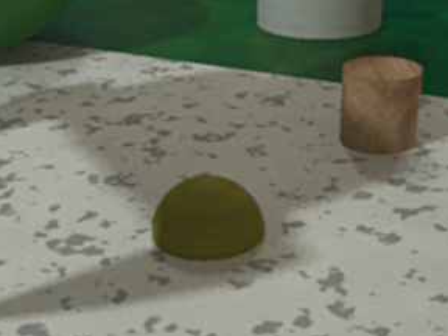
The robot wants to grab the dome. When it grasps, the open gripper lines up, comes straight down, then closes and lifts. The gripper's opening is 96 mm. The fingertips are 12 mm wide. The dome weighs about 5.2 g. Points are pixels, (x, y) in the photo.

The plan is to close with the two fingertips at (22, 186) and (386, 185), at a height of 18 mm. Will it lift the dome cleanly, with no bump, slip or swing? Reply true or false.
false
